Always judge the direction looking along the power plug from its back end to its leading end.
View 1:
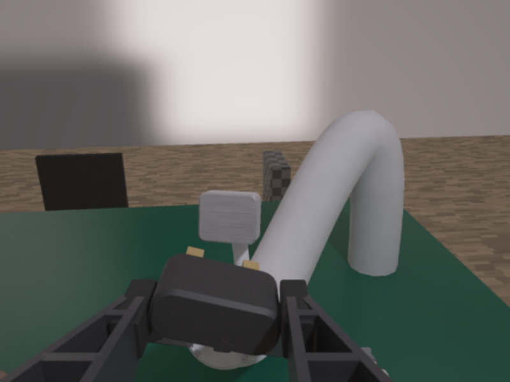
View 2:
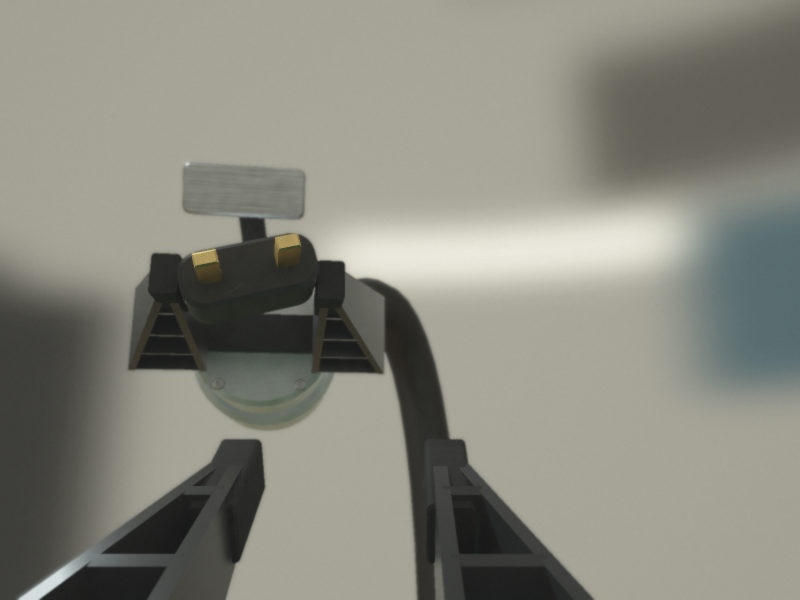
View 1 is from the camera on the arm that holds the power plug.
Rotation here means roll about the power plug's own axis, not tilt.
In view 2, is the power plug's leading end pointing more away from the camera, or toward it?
Toward
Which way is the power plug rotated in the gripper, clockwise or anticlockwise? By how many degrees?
15° clockwise
